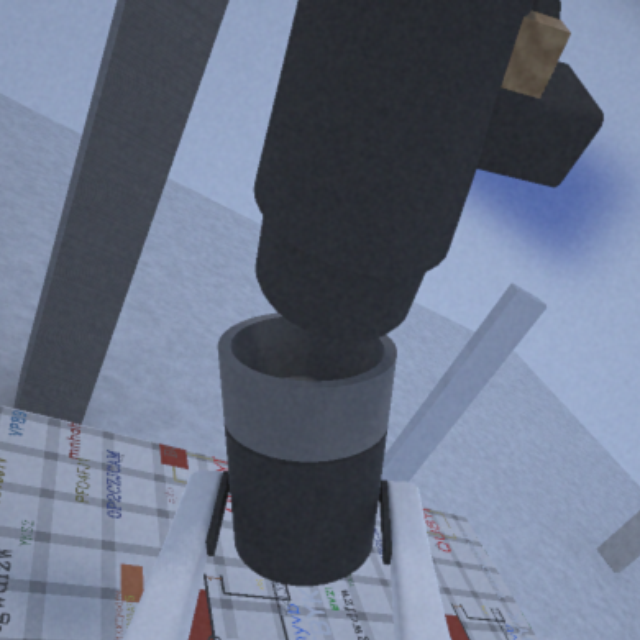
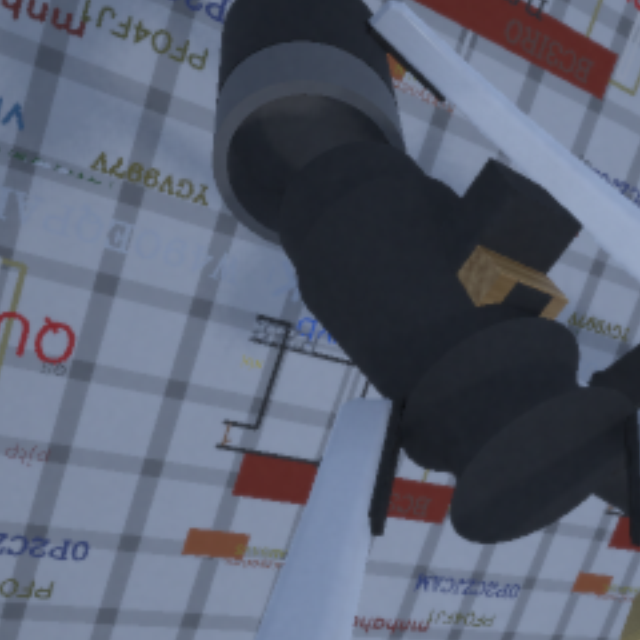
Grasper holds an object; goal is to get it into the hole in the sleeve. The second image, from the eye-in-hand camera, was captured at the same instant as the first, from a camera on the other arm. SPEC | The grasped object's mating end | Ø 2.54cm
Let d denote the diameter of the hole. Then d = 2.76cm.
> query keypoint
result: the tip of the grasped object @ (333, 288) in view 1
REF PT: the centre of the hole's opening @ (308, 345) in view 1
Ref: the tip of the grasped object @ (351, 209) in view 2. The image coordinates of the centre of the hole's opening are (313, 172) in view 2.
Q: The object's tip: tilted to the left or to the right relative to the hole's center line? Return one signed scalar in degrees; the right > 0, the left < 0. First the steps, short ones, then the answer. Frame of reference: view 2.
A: Tip at (351, 209)
50 mm back along its center line: (507, 417)
If it were straight, that would be at (377, 429)
The difference has a component of 133.9 px to the right
At about 7.81 px/mm, that's 133.9 / 7.81 = 17.1 mm
Its tail end leans asin(17.1 / 50) = 20° that way, so its tip points to the left
Answer: -20
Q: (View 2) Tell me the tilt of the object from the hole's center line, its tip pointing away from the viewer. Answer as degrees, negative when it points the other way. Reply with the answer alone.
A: -4
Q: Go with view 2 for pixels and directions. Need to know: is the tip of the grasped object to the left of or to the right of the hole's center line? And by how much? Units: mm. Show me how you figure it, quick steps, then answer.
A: Tip at (351, 209), hole at (313, 172)
Gap along the axis ≈ 11.6 mm
Pushed straight in, it lands at (347, 172)
Its miss has a component of 34.0 px to the right
Scale that way ≈ 6.08 px/mm
Offset = 34.0 / 6.08 = 5.6 mm
Answer: right, 5.6 mm
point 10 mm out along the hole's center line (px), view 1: (309, 289)
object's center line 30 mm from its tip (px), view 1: (394, 78)
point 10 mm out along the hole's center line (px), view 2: (315, 204)
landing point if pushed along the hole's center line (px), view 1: (329, 355)
